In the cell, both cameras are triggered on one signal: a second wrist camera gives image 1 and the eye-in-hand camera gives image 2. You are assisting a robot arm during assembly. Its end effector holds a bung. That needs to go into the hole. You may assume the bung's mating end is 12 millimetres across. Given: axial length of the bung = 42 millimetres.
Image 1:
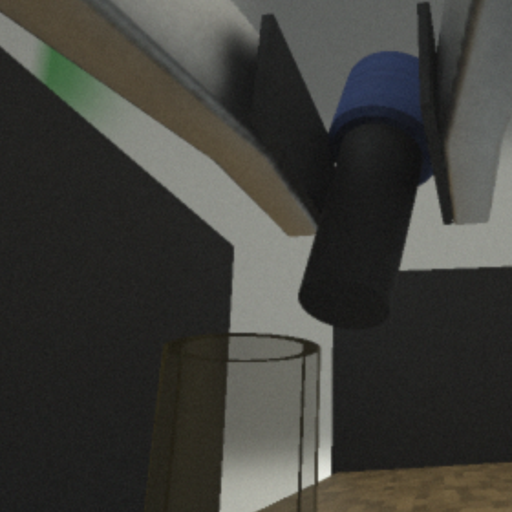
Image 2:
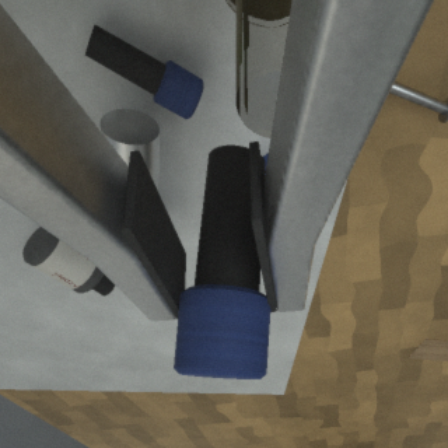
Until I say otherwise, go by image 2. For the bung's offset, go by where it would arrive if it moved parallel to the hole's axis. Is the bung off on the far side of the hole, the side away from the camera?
Yes

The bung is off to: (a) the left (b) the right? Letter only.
a

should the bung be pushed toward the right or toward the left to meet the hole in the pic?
toward the right

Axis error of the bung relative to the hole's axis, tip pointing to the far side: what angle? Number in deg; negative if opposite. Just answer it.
-20

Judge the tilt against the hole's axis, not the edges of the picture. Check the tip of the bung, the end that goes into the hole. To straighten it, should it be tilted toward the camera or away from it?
Away from it
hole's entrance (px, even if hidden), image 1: [245, 349]
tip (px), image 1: [344, 305]
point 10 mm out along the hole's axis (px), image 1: [251, 260]
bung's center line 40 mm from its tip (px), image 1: [396, 101]
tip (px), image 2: [237, 160]
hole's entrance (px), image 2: [277, 103]
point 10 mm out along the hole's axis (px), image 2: [280, 140]
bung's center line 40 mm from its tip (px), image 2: [221, 365]
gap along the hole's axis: 0.61 cm
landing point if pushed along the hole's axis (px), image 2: [237, 139]
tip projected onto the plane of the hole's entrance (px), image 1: [343, 355]

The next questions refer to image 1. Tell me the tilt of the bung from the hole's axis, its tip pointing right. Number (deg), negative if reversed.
-13
